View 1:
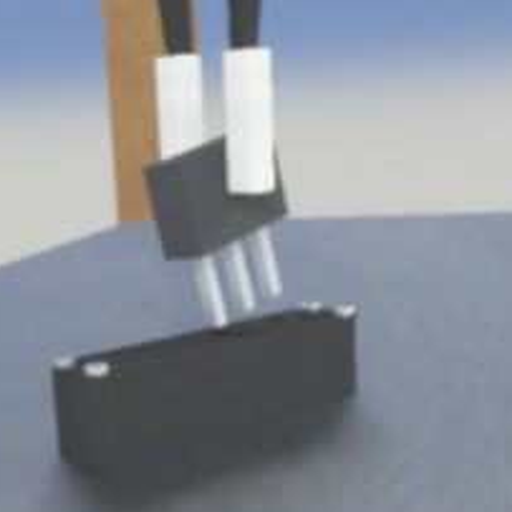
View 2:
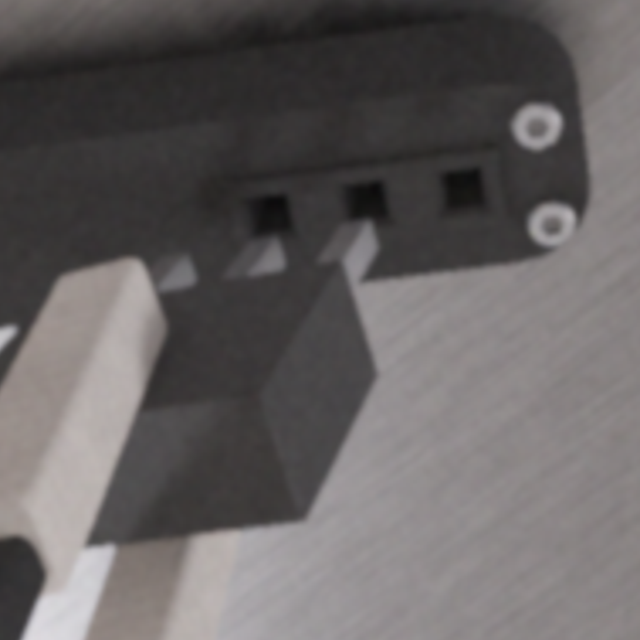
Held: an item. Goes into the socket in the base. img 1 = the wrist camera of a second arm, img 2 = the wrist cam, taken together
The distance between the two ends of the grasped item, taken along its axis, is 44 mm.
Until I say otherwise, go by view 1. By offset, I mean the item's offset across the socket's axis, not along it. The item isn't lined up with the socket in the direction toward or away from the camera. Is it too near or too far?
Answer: Too near
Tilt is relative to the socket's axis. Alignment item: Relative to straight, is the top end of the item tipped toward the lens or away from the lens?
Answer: The top end is tipped 5° toward the lens.
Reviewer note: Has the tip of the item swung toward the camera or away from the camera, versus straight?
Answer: The tip has swung 5° away from the camera.
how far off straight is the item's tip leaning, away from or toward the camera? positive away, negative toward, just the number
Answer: +5°
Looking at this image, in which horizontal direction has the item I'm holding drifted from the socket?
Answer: To the left.
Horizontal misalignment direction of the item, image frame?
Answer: left
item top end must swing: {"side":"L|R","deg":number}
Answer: {"side":"R","deg":11}
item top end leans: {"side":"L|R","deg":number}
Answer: {"side":"L","deg":11}
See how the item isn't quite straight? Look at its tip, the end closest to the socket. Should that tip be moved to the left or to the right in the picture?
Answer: Left
